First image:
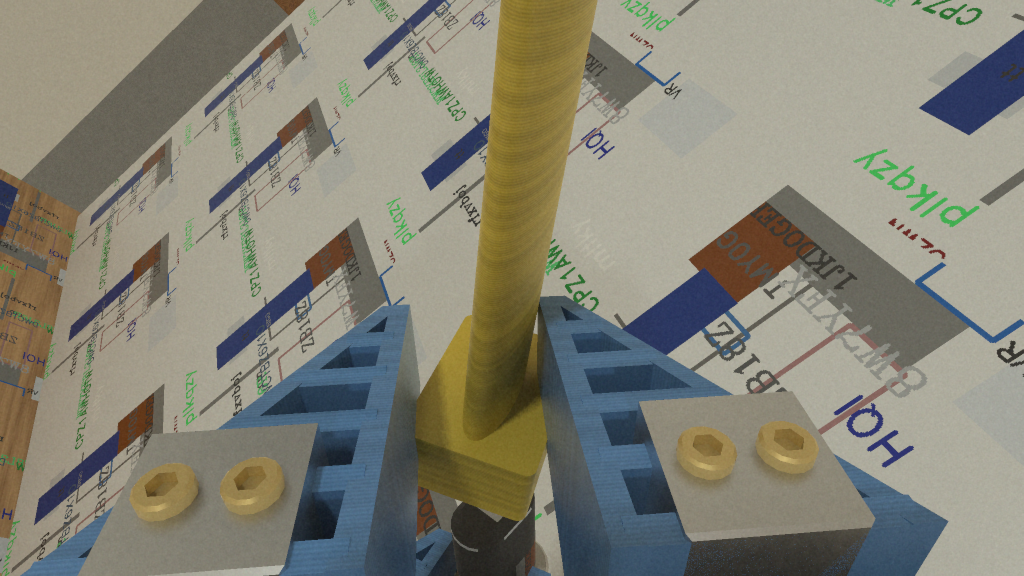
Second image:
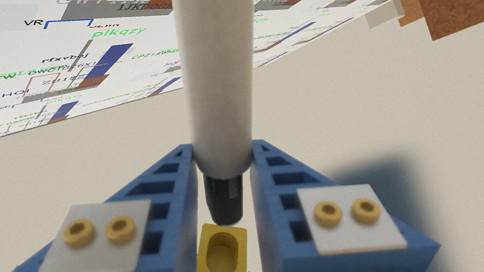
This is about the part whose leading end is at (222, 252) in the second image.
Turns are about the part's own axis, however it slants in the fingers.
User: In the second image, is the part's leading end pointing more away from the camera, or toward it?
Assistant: toward
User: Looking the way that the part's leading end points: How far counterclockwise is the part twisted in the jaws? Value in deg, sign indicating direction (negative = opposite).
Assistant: -23
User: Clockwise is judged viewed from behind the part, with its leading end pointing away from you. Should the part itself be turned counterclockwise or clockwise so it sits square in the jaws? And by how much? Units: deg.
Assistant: 23 deg counterclockwise
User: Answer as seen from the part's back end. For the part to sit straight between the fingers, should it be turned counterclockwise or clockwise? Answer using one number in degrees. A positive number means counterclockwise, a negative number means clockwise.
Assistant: 23
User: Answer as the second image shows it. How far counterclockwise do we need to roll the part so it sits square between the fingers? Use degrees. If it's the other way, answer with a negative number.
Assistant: -23
